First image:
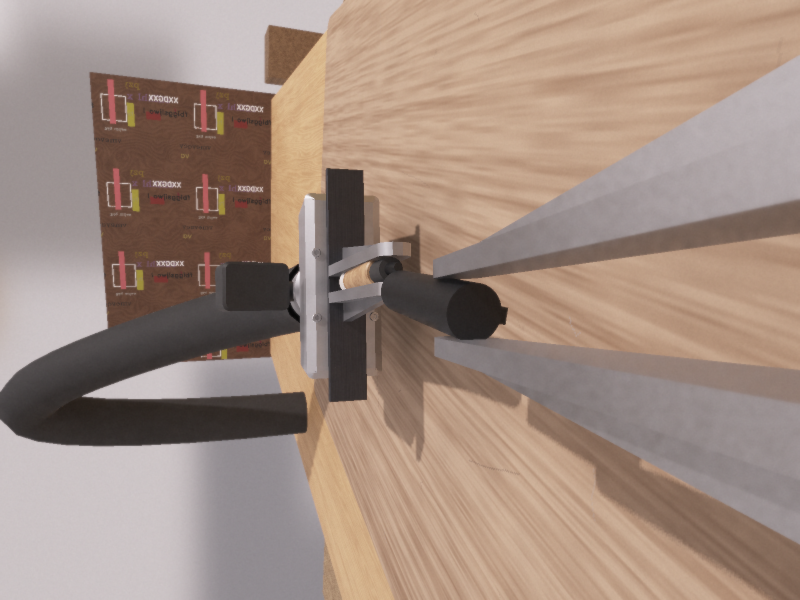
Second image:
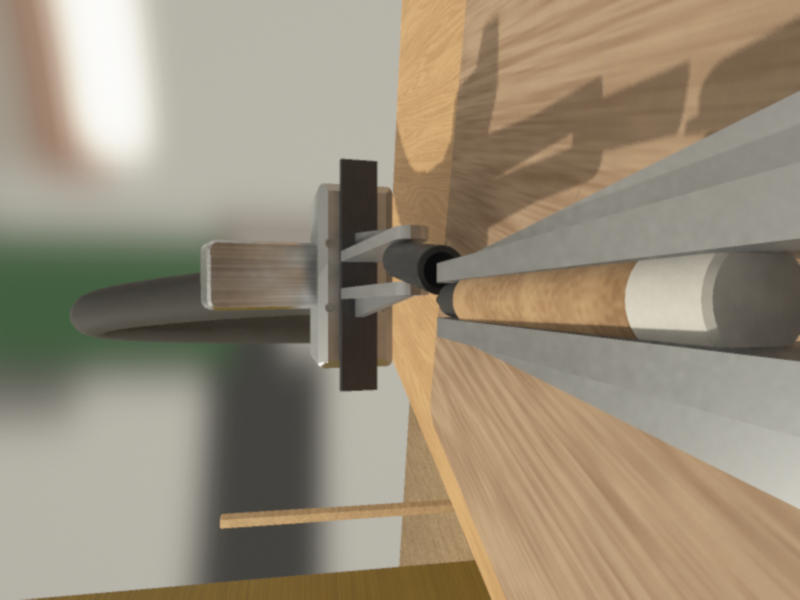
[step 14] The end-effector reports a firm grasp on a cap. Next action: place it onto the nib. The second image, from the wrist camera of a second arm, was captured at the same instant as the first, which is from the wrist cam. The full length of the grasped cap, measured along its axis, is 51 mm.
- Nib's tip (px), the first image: (398, 266)
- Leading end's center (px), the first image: (400, 291)
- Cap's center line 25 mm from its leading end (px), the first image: (430, 299)
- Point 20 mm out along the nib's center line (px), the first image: (417, 260)
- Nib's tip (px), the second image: (441, 300)
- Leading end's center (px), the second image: (441, 270)
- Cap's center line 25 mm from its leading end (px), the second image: (417, 264)
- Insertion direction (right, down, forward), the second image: [0.26, 0.00, -0.97]
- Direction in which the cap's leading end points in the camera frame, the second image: [0.21, 0.13, -0.97]
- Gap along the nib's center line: 1.0 mm
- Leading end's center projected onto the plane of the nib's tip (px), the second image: (442, 270)
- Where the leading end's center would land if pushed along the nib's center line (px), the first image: (399, 291)
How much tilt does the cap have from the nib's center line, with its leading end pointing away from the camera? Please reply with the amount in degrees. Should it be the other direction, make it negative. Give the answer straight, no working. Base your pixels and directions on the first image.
-1
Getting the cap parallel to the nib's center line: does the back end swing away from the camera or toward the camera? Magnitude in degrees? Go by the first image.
1° toward
